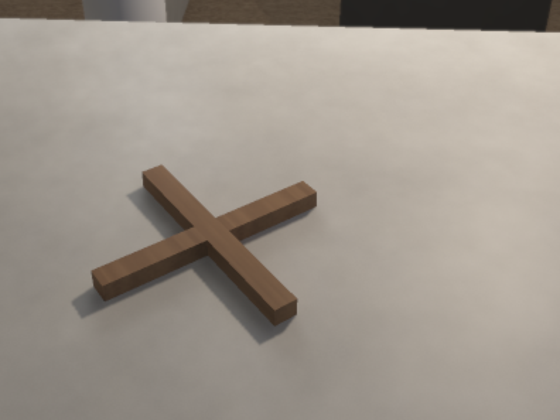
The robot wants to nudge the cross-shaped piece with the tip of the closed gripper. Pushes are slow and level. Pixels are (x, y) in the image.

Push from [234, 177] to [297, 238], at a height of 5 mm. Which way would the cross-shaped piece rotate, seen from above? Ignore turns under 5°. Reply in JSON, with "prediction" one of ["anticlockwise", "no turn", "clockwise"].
{"prediction": "clockwise"}
